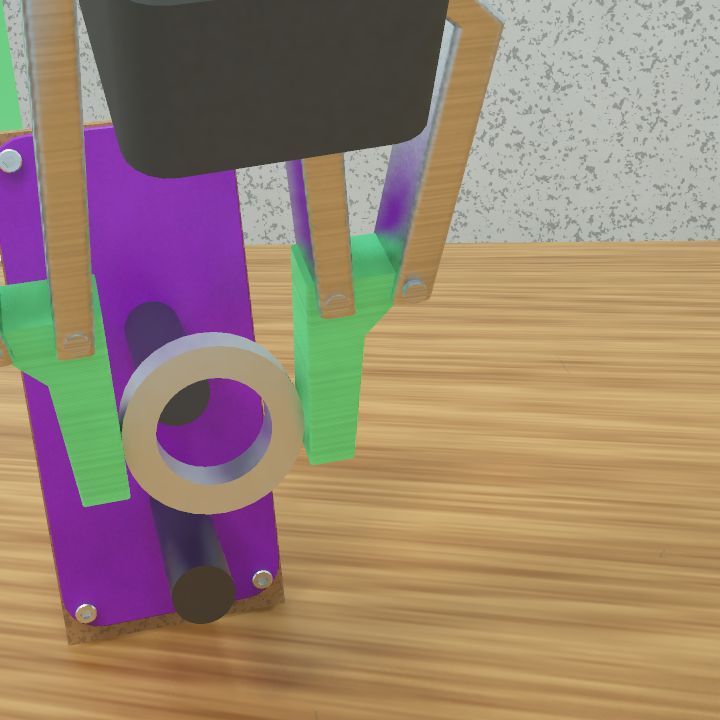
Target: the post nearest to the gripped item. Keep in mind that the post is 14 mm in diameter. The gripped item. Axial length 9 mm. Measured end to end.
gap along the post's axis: 1.8 mm
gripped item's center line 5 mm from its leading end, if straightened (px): (211, 422)
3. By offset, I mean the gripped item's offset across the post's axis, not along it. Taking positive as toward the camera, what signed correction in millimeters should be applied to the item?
+6.4 mm
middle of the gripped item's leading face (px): (208, 415)
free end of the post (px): (176, 394)
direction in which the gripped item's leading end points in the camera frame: [-0.26, -0.35, 0.90]
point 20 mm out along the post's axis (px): (187, 423)
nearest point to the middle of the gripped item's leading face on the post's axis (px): (177, 396)
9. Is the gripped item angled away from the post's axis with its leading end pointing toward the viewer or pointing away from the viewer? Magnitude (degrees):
toward, 5.2°
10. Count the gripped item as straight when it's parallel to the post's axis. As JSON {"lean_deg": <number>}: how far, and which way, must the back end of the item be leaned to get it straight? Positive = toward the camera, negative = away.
{"lean_deg": 5.2}
